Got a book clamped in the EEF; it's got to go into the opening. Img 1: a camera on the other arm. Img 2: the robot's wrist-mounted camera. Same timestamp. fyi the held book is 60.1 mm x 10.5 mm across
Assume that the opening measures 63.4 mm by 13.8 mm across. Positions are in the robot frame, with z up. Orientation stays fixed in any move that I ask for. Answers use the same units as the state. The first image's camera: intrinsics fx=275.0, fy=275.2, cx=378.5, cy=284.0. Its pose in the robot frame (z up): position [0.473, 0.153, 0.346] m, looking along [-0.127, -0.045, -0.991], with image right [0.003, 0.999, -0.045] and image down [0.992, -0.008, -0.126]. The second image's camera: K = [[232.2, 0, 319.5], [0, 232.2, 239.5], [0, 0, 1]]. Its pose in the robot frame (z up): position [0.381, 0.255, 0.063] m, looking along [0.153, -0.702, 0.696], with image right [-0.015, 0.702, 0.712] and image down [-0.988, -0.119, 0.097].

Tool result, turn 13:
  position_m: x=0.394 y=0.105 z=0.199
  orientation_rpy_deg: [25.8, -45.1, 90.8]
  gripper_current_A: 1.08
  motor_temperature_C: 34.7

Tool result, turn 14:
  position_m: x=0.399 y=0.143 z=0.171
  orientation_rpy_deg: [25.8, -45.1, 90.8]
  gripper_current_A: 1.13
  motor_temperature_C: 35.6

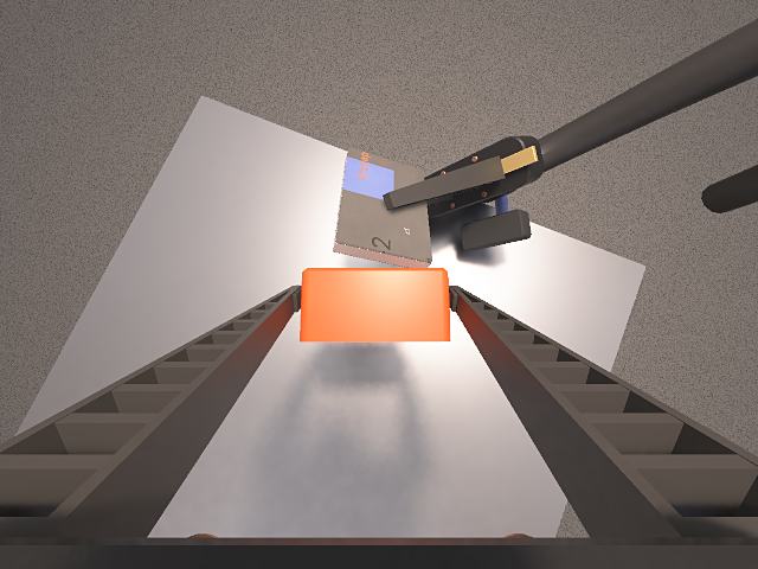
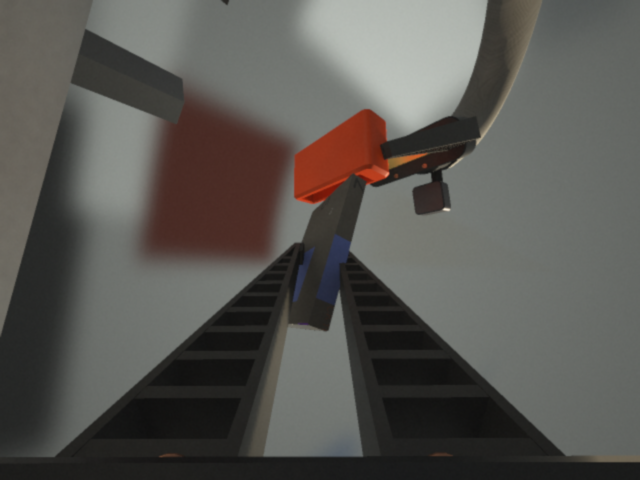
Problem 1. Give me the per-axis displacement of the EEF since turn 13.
x=0.005 y=0.038 z=-0.028
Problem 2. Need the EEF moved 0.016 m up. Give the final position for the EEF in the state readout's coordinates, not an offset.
x=0.399 y=0.143 z=0.187
